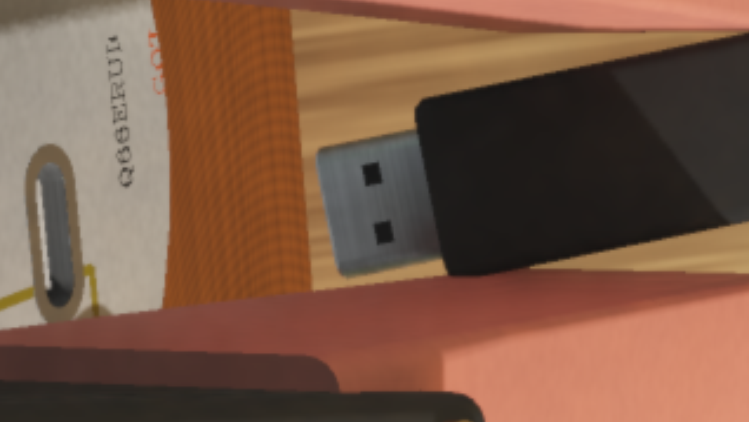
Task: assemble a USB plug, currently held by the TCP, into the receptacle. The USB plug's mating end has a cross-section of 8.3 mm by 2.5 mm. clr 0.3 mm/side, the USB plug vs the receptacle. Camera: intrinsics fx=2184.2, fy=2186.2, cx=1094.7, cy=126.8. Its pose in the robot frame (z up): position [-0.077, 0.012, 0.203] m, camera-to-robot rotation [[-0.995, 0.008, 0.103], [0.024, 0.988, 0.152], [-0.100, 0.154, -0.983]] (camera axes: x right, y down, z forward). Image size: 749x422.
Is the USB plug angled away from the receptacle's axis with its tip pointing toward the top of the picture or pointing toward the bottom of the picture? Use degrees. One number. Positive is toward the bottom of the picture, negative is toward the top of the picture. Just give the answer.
11

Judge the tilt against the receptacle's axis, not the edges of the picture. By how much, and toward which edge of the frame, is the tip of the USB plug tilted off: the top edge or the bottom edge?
11° toward the bottom edge

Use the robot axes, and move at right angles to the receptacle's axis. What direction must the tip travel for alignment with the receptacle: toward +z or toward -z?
+z

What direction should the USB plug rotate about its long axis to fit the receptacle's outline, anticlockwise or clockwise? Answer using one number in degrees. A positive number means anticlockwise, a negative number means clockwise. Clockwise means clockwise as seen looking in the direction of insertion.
9

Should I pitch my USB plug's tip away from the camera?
Yes.

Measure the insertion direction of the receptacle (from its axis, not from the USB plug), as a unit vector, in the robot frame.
[1.00, 0.00, 0.00]

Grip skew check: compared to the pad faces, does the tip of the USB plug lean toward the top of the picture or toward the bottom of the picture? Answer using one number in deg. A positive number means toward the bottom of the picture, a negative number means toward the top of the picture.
12

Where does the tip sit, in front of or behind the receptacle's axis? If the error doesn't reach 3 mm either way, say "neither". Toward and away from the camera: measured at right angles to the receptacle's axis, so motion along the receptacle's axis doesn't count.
behind

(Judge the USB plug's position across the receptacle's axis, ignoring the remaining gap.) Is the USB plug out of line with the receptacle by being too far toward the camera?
No

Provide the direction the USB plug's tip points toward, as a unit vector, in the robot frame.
[0.97, 0.17, 0.17]

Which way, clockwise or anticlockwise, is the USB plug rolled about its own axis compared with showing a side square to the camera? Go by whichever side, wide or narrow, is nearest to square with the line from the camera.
clockwise

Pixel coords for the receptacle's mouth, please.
[54, 235]

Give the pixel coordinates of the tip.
[330, 214]

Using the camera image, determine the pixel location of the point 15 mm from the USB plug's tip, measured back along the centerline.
[571, 164]

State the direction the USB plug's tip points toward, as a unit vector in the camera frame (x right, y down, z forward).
[-0.98, 0.20, -0.04]

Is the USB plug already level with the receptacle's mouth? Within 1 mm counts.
no

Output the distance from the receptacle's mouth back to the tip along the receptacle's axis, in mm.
15 mm

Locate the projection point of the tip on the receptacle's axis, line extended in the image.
[289, 234]

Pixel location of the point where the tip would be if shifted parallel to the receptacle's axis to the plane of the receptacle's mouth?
[104, 214]
